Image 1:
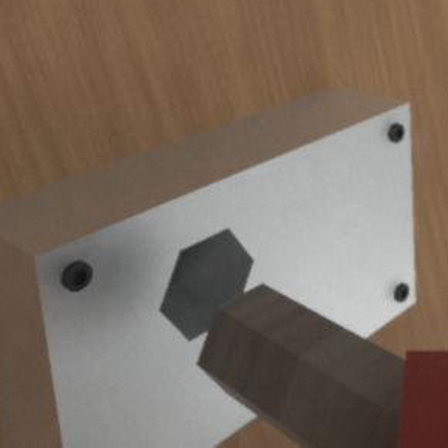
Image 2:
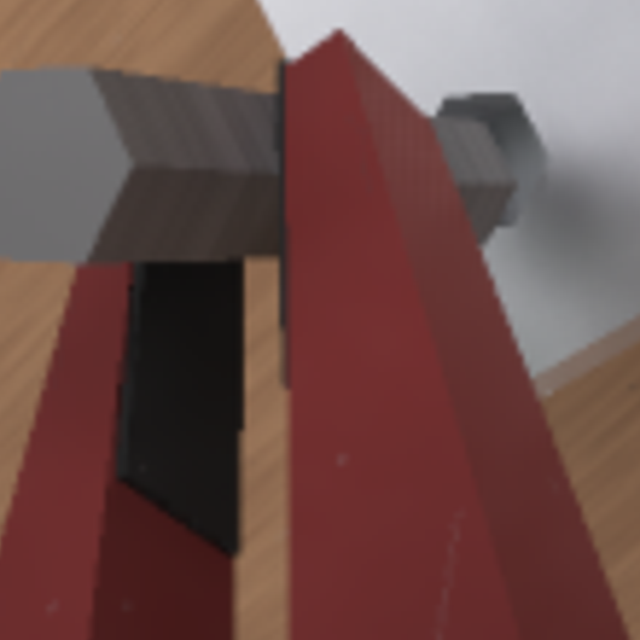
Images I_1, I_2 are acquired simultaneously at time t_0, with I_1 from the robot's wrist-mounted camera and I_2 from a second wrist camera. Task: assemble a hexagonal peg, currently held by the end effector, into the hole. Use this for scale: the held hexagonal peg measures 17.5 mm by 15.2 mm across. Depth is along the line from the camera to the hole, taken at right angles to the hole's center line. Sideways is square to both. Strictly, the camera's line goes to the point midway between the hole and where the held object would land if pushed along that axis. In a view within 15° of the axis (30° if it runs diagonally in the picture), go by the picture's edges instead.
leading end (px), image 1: [243, 336]
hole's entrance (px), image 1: [209, 284]
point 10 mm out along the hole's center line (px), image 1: [245, 302]
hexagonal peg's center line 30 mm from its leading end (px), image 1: [376, 420]
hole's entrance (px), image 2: [479, 160]
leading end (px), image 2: [450, 185]
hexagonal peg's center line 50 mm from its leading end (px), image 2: [231, 176]
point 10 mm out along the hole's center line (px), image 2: [446, 154]
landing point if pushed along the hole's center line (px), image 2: [503, 192]
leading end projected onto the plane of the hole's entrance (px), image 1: [183, 303]

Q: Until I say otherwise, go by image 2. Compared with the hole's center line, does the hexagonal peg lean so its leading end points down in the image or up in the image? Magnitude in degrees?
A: up, 2 deg

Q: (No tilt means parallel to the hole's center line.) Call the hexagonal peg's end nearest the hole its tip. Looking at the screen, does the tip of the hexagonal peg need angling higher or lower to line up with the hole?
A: Lower

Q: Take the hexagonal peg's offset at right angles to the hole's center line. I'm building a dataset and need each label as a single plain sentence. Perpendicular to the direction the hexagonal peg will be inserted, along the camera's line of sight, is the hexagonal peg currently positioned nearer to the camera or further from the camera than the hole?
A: It is positioned nearer to the camera.

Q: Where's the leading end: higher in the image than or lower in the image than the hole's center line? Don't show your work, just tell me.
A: lower

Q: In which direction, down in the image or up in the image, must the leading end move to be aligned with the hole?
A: up

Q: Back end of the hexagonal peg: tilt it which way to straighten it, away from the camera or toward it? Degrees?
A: Away from the camera, 2°

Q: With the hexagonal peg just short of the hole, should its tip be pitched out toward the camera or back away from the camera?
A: Out toward the camera

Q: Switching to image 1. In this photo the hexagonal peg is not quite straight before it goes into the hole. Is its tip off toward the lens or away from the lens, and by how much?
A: Away from the lens, 2°

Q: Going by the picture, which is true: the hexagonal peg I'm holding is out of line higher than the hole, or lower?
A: lower

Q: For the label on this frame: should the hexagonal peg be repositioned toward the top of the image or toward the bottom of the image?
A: Top
